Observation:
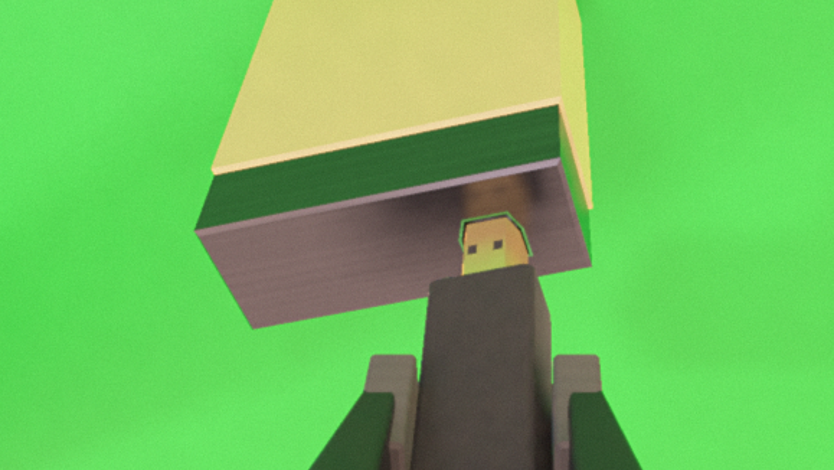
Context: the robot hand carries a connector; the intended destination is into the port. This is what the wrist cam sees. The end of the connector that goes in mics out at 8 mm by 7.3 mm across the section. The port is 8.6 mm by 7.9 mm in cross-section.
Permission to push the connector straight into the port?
Yes. It's lined up and straight, so slide it straight in.
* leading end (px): [493, 239]
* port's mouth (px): [492, 238]
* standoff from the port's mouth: 0.2 mm
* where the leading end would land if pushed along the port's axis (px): [493, 238]
